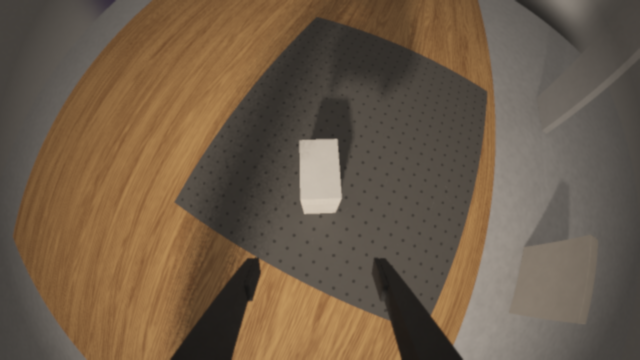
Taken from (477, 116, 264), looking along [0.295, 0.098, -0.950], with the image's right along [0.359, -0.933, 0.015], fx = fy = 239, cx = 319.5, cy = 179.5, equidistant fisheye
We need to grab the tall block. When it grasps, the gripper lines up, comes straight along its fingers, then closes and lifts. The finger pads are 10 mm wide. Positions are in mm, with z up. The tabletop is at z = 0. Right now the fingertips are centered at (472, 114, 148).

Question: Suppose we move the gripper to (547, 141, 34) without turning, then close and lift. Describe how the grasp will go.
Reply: It's held firmly, and lifts cleanly.
